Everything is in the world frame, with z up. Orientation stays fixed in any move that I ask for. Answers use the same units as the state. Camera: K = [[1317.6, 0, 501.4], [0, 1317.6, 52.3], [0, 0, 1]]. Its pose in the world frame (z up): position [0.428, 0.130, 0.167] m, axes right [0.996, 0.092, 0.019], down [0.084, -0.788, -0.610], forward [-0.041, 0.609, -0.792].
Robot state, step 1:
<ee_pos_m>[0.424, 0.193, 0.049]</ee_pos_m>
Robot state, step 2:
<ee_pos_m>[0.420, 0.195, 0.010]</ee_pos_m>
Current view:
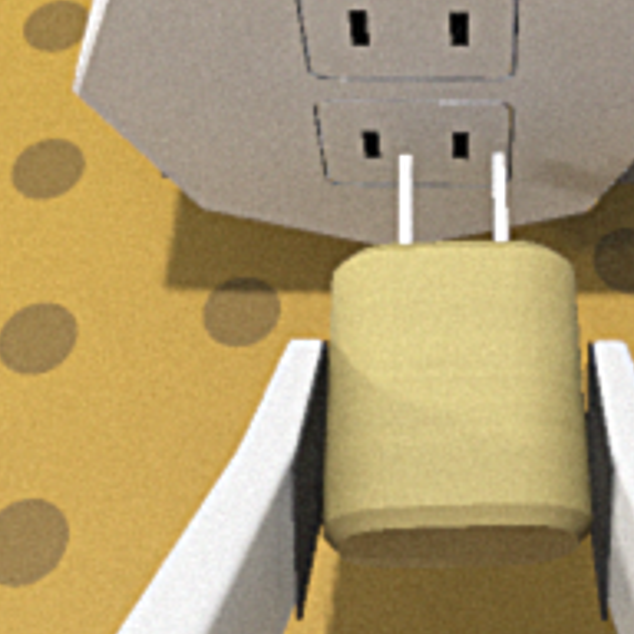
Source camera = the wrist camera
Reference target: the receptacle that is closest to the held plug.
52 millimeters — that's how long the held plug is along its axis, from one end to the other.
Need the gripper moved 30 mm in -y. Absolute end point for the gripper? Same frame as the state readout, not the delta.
[0.420, 0.165, 0.010]

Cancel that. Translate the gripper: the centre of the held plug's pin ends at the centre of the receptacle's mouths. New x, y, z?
[0.414, 0.199, 0.007]

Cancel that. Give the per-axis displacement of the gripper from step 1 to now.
[-0.004, 0.002, -0.039]
